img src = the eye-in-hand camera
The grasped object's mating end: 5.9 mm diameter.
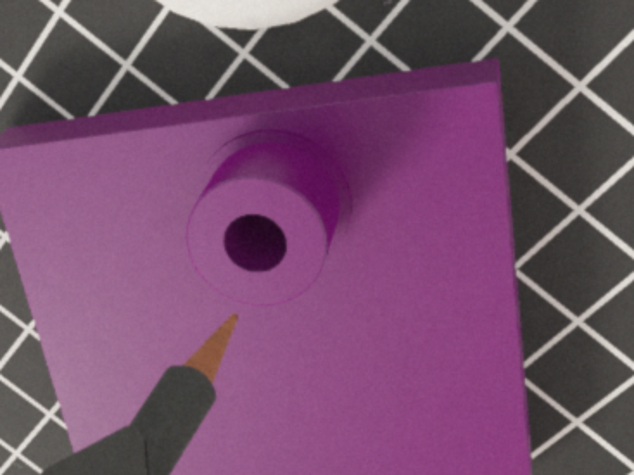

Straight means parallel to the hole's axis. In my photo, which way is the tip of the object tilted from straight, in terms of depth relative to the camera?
Toward the camera

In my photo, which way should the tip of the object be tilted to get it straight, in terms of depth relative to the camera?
Away from the camera

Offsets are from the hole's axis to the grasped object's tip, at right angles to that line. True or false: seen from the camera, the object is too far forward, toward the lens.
False

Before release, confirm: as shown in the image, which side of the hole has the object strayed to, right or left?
Right

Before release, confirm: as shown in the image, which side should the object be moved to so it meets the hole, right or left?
Left

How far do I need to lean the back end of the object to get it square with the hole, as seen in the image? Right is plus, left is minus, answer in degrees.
7°

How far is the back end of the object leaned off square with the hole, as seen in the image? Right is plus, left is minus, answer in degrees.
-7°
